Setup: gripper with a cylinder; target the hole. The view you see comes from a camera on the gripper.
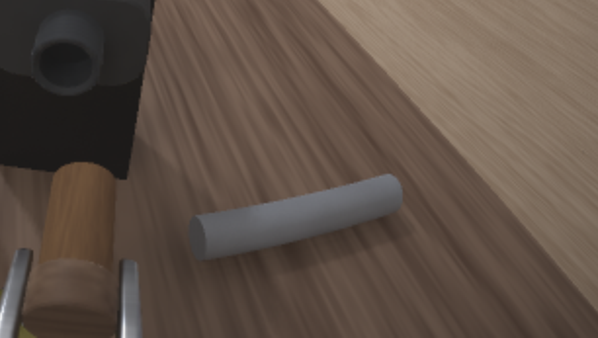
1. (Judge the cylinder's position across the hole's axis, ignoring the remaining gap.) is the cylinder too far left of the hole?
no
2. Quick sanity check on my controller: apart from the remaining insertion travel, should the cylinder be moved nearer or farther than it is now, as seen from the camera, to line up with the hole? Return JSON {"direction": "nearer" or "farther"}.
{"direction": "nearer"}
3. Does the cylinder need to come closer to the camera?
Yes.
